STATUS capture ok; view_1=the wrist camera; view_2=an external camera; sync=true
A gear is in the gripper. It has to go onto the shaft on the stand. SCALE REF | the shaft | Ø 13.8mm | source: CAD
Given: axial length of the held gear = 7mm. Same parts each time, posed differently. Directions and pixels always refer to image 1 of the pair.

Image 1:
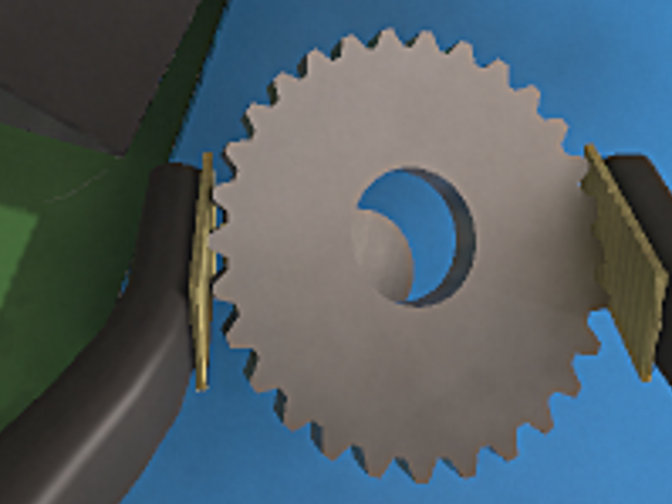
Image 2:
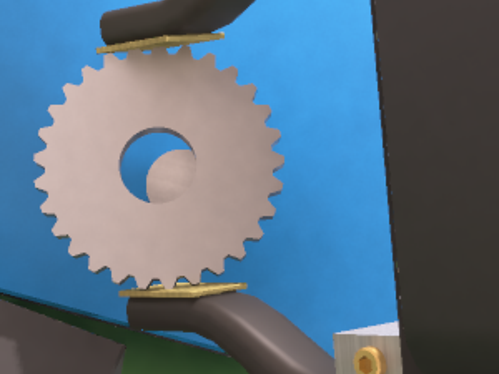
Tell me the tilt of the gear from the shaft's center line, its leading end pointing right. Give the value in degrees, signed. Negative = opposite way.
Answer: -5.2
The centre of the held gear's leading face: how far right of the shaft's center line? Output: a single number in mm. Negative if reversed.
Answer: 3
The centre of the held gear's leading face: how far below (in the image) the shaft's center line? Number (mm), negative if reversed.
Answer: -4
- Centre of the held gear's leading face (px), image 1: (397, 234)
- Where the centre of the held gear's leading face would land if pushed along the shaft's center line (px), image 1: (380, 236)
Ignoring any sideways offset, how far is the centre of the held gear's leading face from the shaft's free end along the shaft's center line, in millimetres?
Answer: Can't tell exactly at this size: roughly 10 to 23 mm. A closer look would help.

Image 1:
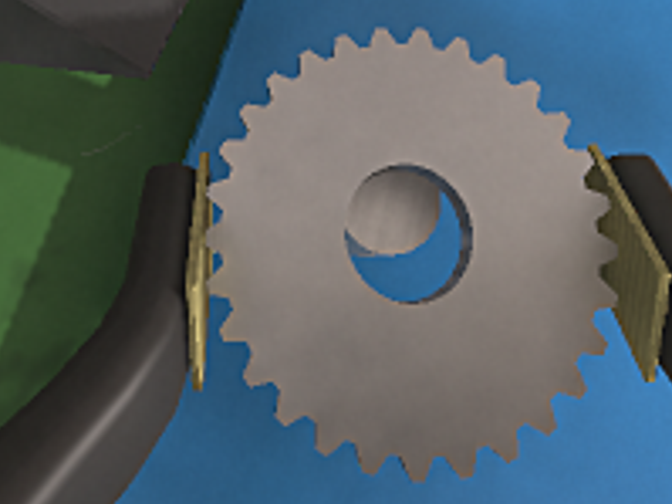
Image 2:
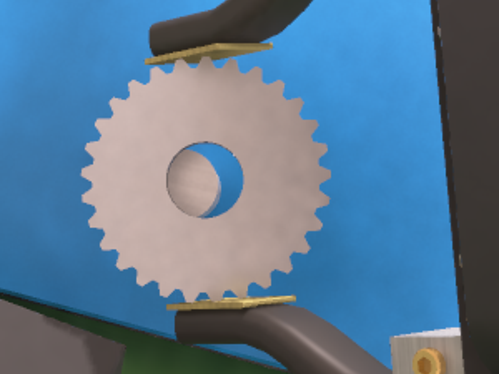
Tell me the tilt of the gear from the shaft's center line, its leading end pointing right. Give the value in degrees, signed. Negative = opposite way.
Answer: 0.0
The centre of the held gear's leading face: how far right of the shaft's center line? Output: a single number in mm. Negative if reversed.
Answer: 0
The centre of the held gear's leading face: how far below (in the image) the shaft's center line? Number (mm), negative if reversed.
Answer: 5
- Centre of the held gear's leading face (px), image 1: (400, 233)
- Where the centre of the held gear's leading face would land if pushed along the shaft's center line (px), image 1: (391, 236)
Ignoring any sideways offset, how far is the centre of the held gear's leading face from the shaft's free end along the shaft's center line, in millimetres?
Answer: Can't tell exactly at this size: roughly 6 to 19 mm. A closer look would help.

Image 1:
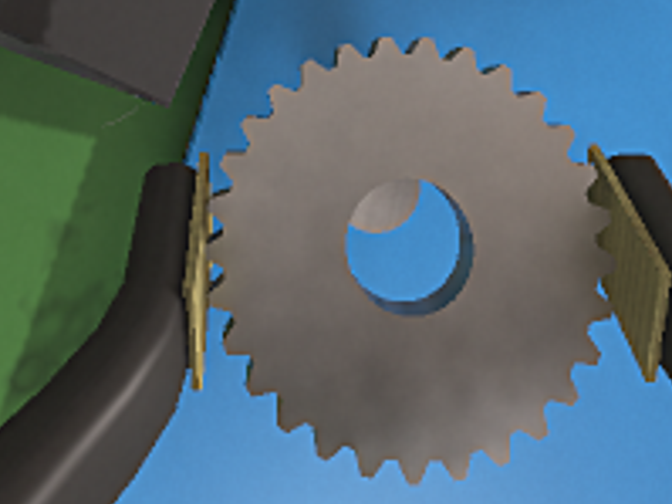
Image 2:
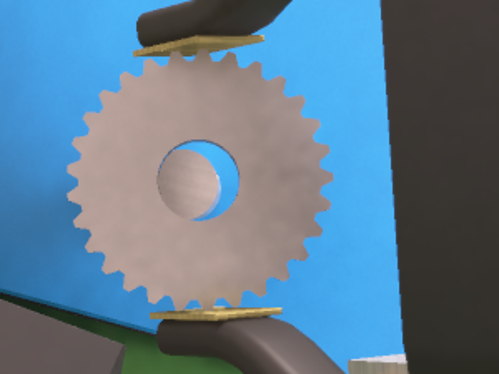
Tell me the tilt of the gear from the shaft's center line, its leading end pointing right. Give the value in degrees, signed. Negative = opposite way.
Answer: -0.8
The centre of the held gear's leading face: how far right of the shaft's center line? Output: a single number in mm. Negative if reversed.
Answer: 0
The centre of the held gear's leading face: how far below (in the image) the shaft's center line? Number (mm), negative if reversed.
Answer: 4
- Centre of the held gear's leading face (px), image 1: (400, 236)
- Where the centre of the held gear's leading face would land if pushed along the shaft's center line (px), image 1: (373, 211)
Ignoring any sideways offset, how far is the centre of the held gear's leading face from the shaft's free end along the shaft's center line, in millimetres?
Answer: Can't tell exactly at this size: roughly 25 to 40 mm. A closer look would help.

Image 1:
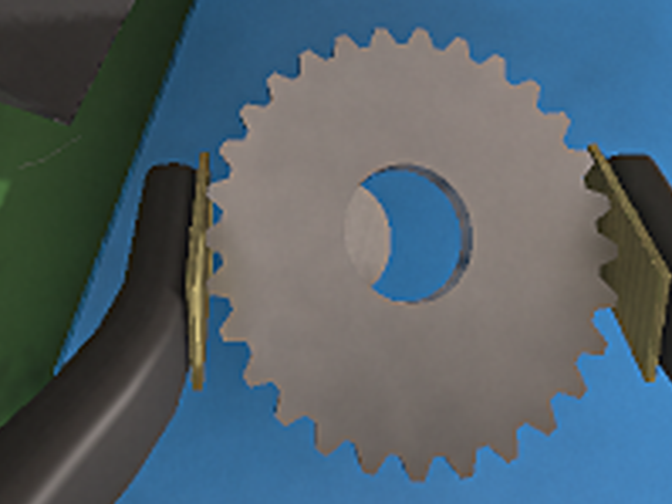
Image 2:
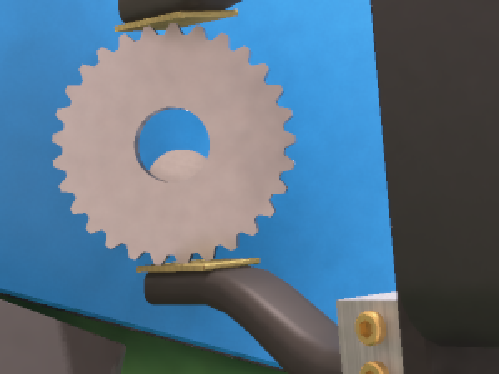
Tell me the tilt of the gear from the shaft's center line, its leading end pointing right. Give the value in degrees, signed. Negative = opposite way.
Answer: 1.5
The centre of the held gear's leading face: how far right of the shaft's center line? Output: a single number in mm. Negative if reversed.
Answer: 8
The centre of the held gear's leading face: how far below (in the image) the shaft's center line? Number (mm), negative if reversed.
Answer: -1
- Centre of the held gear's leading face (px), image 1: (400, 233)
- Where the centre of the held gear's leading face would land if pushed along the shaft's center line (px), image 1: (395, 232)
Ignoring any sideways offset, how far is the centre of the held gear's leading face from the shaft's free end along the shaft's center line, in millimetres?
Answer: Can't tell exactly at this size: roughly 1 to 13 mm. A closer look would help.

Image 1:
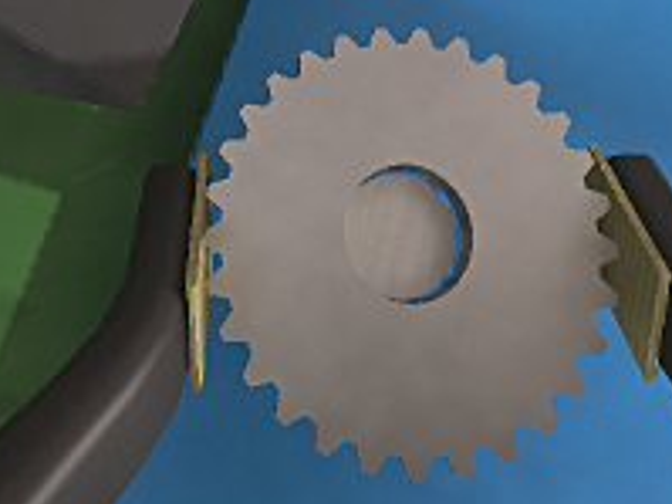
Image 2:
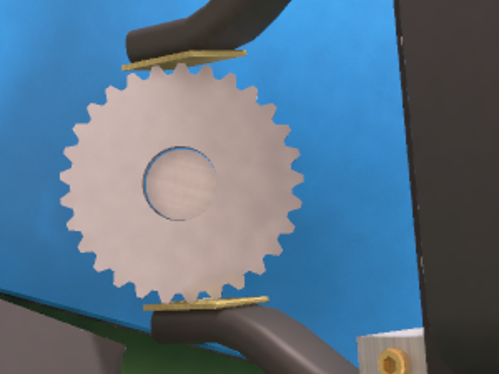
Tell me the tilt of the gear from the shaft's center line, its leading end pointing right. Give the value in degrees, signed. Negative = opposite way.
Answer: 0.0
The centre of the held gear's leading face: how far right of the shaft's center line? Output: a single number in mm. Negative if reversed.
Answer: 0
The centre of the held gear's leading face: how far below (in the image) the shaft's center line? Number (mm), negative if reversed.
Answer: 0
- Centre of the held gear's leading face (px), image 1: (400, 233)
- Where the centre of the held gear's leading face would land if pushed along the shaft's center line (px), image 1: (397, 234)
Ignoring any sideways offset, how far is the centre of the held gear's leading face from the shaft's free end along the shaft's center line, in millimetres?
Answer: Can't tell exactly at this size: roughly 0 to 12 mm. A closer look would help.

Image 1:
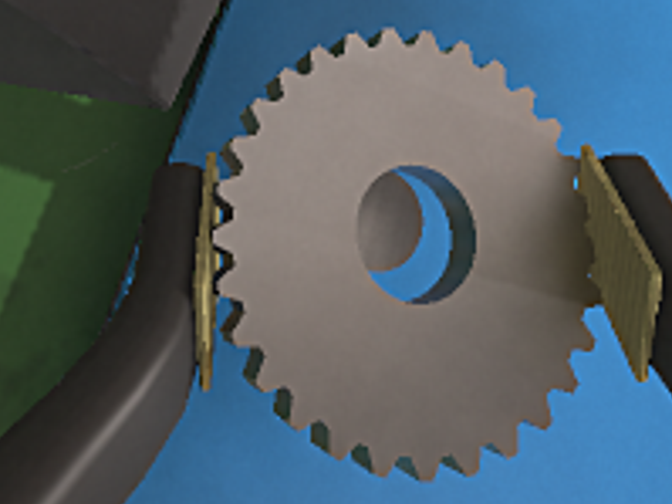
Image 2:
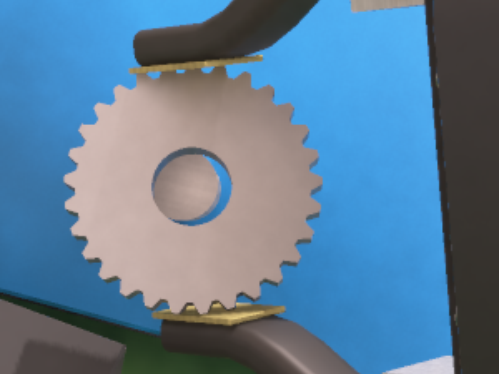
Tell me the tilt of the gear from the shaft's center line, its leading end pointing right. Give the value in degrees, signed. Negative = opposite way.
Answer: -7.6
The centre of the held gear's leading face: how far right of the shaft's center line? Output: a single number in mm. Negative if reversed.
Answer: -2
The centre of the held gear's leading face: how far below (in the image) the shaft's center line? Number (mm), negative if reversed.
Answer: 3
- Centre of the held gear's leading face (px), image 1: (394, 234)
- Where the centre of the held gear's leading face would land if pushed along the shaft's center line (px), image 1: (361, 238)
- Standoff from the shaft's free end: 21 mm
